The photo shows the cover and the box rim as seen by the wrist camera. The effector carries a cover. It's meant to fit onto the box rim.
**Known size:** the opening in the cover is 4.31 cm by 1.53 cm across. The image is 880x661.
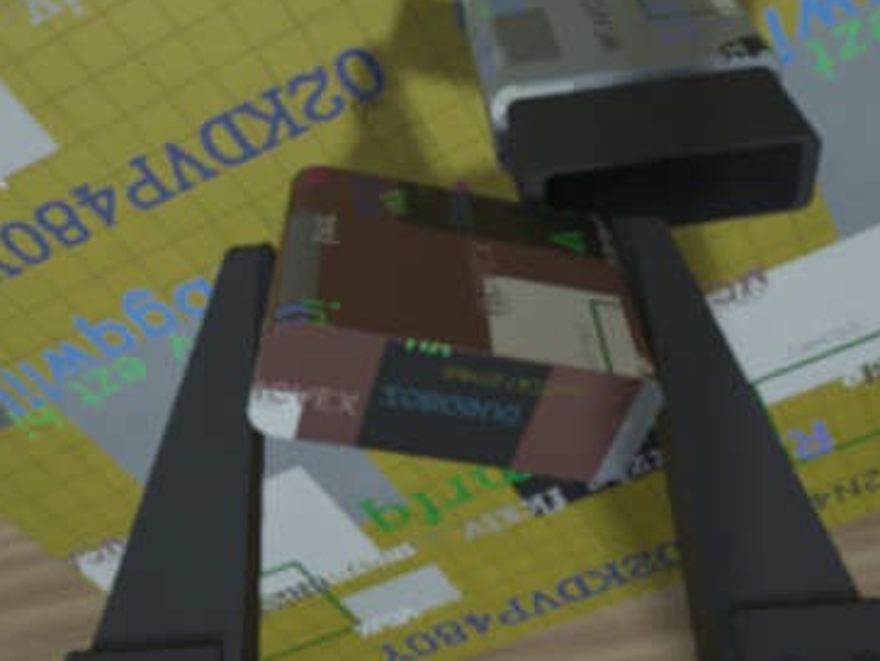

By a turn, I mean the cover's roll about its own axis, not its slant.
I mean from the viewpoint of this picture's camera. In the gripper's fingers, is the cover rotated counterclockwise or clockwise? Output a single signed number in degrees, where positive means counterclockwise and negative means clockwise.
-18
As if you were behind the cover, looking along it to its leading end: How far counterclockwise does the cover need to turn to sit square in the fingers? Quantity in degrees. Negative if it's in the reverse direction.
18
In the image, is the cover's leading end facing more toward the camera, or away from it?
away
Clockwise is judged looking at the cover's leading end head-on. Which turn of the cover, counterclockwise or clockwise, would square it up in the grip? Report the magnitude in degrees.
clockwise, 18°
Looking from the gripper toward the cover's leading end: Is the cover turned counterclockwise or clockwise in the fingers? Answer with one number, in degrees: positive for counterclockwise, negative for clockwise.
-18
